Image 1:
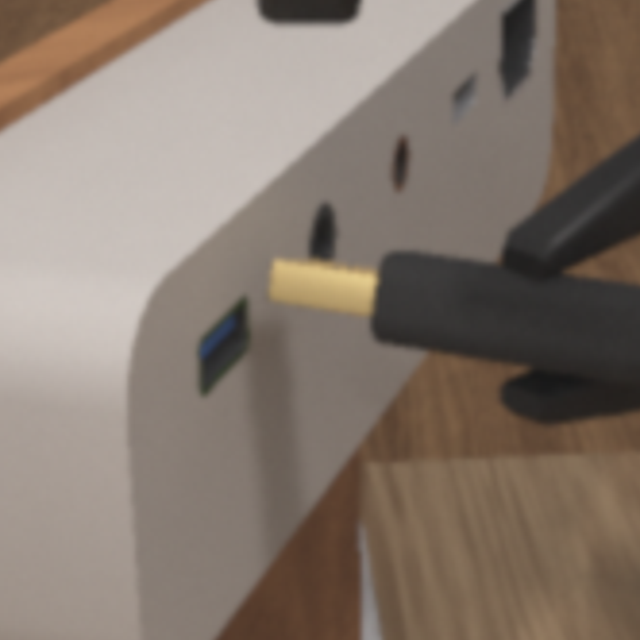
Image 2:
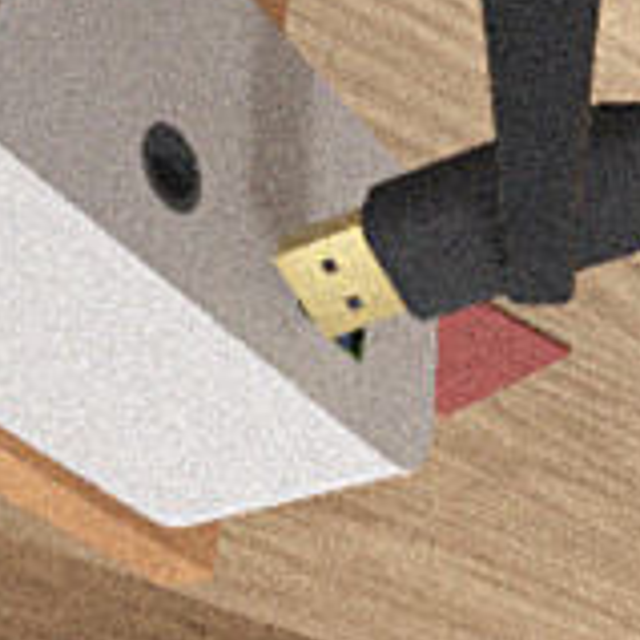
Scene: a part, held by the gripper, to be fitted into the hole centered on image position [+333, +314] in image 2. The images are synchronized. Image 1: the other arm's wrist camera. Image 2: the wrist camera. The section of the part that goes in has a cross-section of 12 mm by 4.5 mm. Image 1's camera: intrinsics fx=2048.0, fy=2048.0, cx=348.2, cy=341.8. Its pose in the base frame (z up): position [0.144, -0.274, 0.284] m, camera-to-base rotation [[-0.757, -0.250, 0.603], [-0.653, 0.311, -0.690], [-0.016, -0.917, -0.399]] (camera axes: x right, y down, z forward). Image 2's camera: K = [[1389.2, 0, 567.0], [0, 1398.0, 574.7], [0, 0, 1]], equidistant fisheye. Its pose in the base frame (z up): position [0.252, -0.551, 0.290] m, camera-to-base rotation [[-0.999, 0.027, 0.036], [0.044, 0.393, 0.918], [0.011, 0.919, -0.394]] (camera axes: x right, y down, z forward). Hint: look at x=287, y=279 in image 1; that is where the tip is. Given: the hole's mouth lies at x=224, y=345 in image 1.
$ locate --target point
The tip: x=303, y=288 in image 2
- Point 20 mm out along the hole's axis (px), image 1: x=404, y=367
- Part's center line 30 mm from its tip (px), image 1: x=554, y=320
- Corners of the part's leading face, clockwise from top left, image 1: x=272, y=259, x=306, y=258, x=301, y=298, x=266, y=300
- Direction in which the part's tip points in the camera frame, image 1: [-0.95, -0.15, 0.28]
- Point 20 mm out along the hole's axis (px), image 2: x=481, y=270
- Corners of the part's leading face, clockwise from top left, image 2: x=281, y=235, x=334, y=316, x=325, y=340, x=270, y=258
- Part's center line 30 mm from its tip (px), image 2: x=546, y=202
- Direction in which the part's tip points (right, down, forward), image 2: [-0.91, 0.22, 0.36]
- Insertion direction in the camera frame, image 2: [-0.91, 0.17, 0.38]
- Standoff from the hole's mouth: 3.3 mm
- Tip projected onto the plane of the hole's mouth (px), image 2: x=279, y=296
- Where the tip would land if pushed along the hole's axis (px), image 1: x=259, y=276
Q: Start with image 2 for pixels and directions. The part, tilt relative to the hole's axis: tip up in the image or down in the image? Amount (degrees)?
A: Down, 2°
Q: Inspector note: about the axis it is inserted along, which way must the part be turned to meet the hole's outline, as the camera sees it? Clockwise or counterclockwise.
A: counterclockwise
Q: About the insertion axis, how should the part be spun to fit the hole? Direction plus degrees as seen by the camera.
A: CCW 21°
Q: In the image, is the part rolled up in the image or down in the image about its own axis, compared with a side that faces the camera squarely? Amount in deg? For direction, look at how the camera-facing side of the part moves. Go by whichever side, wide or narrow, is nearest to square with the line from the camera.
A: Down, 27°
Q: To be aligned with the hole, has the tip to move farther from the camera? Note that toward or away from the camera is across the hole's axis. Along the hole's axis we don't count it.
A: Yes
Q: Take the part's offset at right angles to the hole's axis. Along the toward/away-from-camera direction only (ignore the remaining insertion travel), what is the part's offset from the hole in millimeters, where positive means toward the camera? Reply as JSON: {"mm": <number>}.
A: {"mm": 10.6}
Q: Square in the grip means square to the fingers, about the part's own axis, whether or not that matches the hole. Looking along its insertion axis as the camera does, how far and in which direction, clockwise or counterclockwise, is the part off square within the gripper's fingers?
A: It's 21° clockwise off square in the fingers.
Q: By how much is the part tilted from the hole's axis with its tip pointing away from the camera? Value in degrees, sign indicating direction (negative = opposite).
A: -2
